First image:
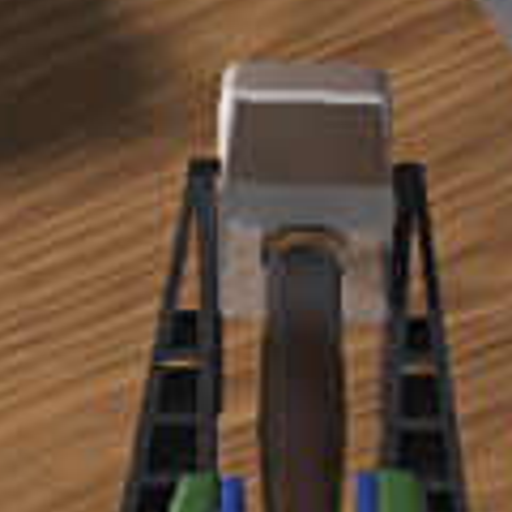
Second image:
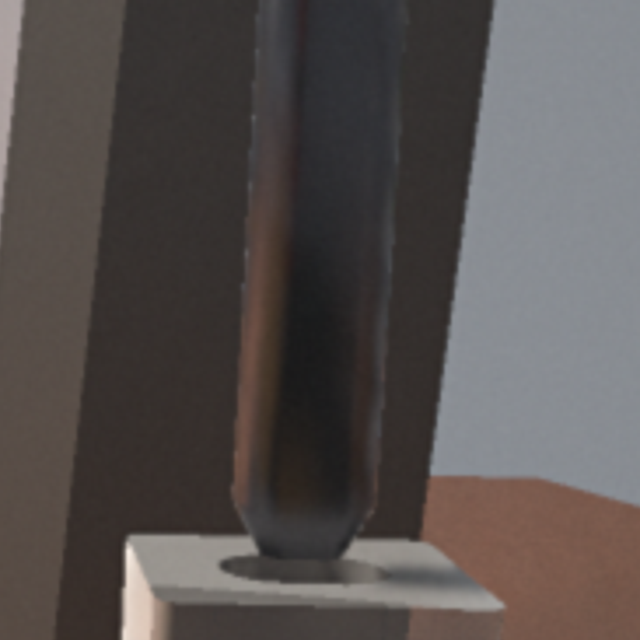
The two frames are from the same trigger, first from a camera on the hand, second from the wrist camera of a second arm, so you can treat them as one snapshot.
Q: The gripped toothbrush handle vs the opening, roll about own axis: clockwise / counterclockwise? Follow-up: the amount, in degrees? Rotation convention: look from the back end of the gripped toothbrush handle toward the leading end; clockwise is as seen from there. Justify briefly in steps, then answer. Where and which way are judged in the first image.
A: Across its leading end, its midline runs from (280, 258) to (325, 259)
Matched to the opening, that would run from (280, 258) to (325, 259)
So it's rolled about 0°
Answer: 0 degrees
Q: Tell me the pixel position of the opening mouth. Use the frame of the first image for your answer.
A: (304, 254)
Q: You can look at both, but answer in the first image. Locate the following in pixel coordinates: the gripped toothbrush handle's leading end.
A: (303, 258)
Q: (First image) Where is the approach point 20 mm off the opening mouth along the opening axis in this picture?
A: (304, 315)
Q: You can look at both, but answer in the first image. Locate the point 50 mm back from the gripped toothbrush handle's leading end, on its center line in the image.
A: (302, 434)
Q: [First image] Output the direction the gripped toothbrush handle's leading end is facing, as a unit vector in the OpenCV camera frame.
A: [0.01, -0.54, 0.84]
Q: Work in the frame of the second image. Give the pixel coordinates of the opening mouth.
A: (303, 569)
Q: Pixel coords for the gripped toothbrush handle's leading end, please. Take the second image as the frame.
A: (300, 553)
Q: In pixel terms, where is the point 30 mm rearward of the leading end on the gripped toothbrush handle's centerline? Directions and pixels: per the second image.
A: (324, 152)
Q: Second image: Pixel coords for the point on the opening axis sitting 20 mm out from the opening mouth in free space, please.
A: (318, 305)
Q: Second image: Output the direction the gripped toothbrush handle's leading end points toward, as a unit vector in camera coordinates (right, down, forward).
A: [-0.03, 0.99, 0.13]
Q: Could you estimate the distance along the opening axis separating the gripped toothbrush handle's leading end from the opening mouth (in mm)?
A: 1.2 mm
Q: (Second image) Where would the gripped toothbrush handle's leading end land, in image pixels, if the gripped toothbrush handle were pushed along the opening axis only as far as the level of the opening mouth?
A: (299, 569)
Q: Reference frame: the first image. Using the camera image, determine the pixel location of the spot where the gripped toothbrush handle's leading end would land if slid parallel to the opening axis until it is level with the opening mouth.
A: (303, 255)
